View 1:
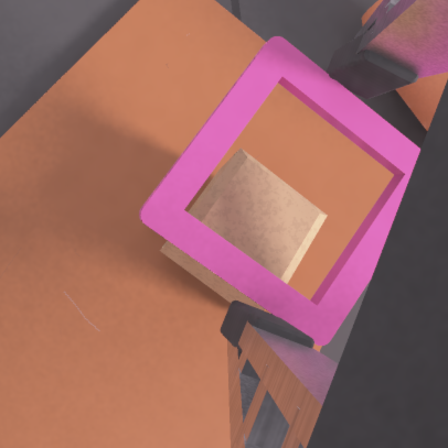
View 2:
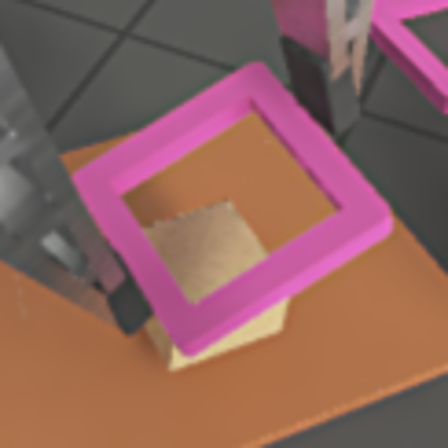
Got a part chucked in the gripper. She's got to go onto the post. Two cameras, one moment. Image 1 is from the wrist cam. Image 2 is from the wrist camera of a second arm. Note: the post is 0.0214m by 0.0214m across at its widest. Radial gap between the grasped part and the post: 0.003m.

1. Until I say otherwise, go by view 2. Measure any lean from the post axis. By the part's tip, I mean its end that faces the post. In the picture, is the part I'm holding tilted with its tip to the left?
No
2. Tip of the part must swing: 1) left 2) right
1
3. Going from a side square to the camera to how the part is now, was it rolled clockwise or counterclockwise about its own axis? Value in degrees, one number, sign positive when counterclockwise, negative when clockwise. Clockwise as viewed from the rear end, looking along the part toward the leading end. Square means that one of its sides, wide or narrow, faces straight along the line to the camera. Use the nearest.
13
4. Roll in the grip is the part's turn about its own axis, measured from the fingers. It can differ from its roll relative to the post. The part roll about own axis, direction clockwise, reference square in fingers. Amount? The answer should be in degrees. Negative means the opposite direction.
13
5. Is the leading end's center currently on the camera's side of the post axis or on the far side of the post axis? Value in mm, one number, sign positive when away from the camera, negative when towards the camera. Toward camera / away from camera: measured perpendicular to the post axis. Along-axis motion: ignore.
1.6
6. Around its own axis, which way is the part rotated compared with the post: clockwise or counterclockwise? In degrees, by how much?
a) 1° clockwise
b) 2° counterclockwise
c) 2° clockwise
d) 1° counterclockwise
b
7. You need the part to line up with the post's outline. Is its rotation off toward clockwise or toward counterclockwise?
It's off toward counterclockwise.
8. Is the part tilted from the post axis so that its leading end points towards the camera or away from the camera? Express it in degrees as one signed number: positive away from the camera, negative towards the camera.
15
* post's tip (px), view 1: [261, 220]
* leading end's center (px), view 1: [292, 191]
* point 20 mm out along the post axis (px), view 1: [311, 182]
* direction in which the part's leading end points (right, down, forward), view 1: [-0.28, 0.04, 0.96]
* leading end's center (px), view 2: [227, 209]
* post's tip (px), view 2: [204, 251]
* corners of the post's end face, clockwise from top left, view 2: [135, 231], [225, 202], [276, 273], [182, 306]
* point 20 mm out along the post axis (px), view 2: [216, 167]
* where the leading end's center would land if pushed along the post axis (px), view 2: [221, 247]
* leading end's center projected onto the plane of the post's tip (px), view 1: [270, 208]
